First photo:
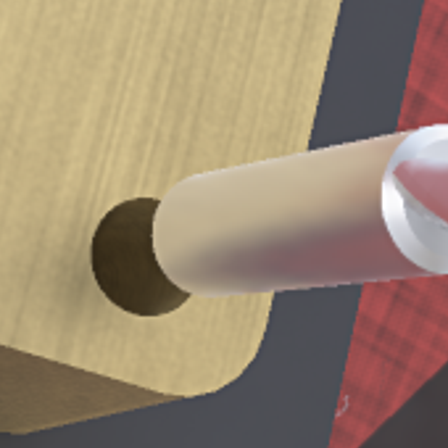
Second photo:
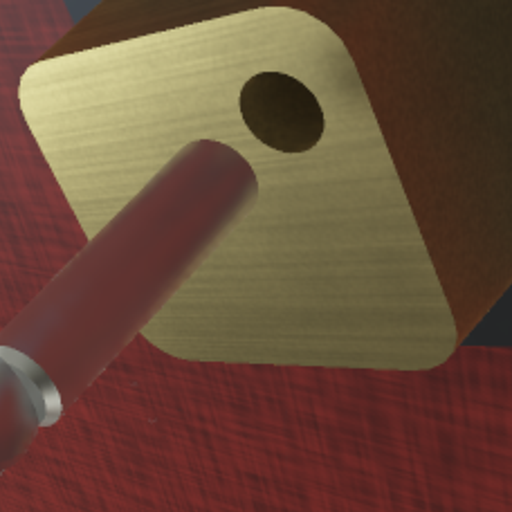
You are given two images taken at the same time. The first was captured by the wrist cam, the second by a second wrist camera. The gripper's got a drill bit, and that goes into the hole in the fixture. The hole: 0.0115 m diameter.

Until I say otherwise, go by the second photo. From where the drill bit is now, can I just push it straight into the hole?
No. Tilt the drill bit's rear end 5° farther from the camera, pivoting on its leading end. Then guide it straight in.
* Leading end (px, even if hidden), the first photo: (204, 236)
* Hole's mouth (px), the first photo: (147, 256)
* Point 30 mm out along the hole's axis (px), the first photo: (295, 203)
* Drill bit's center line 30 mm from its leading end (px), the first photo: (372, 210)
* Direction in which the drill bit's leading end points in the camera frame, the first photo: [-0.59, 0.12, 0.80]
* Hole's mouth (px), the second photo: (280, 113)
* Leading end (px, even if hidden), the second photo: (220, 175)
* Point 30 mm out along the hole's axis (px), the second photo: (130, 264)
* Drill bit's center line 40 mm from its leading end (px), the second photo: (22, 382)
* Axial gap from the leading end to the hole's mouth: 13 mm
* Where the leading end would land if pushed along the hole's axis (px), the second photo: (281, 113)
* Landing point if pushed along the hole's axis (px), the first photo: (146, 256)
